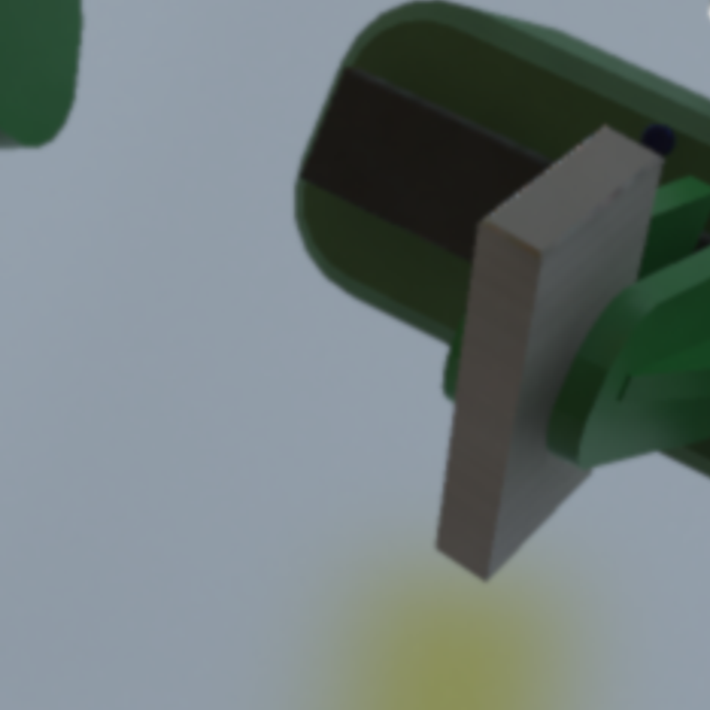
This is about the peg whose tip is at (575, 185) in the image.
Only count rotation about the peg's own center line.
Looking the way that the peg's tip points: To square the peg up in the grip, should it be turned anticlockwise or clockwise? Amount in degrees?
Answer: 6 deg clockwise
